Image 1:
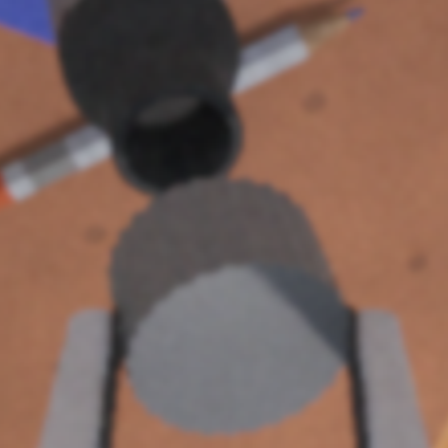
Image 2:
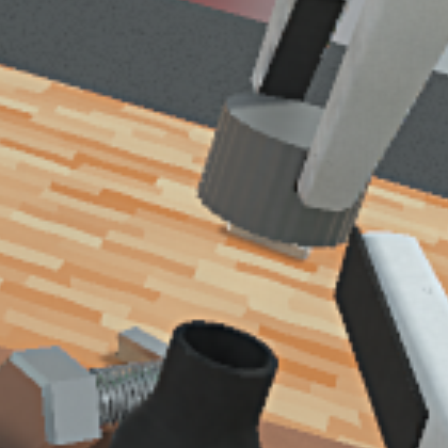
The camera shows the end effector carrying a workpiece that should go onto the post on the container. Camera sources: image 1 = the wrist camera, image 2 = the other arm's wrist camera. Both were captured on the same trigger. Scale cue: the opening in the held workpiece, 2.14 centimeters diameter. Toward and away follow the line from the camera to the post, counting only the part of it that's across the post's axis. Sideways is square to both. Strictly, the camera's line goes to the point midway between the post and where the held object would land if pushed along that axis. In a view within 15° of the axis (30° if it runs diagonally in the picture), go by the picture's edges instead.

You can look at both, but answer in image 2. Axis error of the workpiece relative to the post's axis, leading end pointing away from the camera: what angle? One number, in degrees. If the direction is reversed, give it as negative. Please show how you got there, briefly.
If it were straight, the workpiece would be seen about 71° from end-on
It's seen about 71° from end-on
Its rear end leans 71 - 71 = 0°
=> 0
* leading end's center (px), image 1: (213, 264)
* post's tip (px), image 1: (178, 145)
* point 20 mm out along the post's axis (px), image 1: (205, 229)
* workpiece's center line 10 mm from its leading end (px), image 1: (229, 315)
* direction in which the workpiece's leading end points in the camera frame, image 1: [-0.21, -0.63, 0.75]
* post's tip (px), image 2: (226, 346)
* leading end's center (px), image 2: (272, 212)
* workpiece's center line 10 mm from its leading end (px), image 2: (290, 161)
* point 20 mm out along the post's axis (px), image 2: (259, 248)
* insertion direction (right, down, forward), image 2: [-0.20, 0.90, 0.38]
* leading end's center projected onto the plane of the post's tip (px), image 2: (227, 347)
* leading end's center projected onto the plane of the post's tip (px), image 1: (176, 146)
